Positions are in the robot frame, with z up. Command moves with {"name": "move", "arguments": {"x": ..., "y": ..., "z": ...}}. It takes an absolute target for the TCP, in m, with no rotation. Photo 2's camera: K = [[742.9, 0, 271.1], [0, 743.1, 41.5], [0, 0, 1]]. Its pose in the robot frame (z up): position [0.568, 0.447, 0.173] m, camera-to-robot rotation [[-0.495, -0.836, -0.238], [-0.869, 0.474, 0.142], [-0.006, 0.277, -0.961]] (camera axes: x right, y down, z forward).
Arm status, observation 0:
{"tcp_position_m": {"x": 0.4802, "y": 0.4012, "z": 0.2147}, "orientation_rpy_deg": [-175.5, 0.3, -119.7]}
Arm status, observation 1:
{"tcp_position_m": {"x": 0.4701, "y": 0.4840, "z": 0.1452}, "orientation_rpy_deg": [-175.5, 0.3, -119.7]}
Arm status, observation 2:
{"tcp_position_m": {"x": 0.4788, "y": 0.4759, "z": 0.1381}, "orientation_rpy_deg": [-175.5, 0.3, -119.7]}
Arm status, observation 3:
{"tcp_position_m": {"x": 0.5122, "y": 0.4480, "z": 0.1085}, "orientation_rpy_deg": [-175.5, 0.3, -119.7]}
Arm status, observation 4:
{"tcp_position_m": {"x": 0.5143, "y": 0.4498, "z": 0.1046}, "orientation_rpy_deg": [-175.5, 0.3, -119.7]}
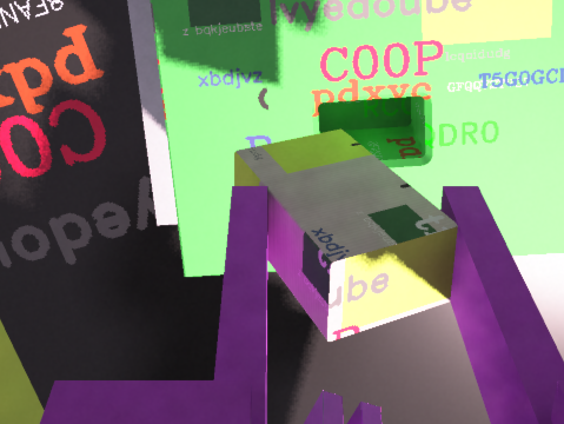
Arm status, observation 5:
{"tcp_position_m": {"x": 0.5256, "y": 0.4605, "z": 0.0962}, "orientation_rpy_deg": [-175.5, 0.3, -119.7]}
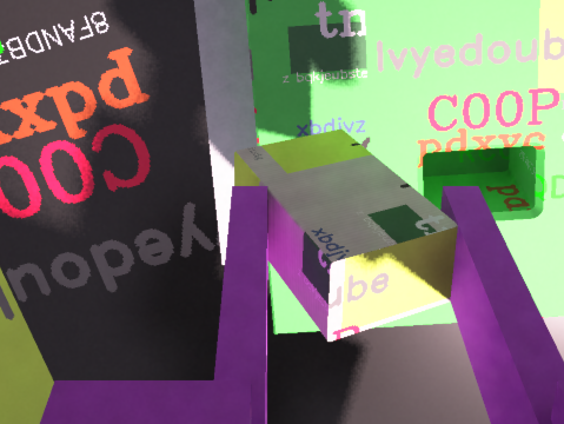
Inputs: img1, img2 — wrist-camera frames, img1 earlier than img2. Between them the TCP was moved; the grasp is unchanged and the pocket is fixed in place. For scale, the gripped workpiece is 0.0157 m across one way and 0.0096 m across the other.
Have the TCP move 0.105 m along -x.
{"name": "move", "arguments": {"x": 0.4206, "y": 0.4605, "z": 0.0962}}
